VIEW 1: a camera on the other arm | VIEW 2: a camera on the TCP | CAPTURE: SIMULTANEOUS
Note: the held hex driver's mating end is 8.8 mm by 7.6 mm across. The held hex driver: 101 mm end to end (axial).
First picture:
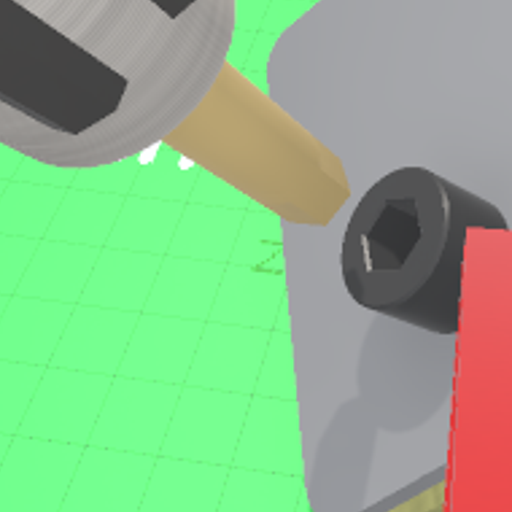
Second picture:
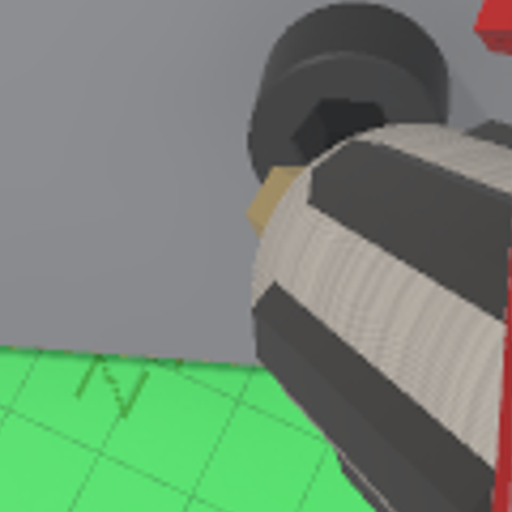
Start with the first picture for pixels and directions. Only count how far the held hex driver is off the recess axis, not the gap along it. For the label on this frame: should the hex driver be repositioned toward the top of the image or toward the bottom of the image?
Bottom
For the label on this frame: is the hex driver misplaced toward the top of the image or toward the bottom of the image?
Top
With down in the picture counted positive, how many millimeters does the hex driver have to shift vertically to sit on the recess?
1 mm
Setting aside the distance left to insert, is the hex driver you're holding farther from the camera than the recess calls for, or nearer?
Farther
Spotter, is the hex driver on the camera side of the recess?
No
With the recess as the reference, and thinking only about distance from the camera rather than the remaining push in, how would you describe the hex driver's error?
Further from the camera than the target
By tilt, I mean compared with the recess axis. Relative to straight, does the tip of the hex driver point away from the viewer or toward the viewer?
away
